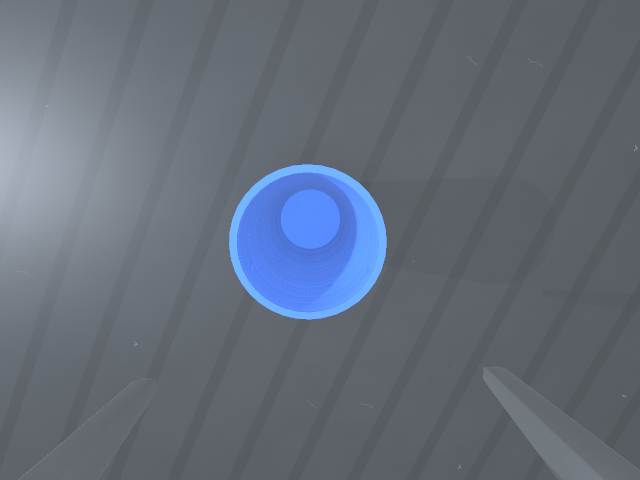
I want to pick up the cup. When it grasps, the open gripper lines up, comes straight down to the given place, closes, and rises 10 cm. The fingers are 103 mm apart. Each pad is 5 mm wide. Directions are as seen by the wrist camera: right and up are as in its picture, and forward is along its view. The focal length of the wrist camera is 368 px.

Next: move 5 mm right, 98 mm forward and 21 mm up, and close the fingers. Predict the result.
A finger catches its edge, and pushes it aside.
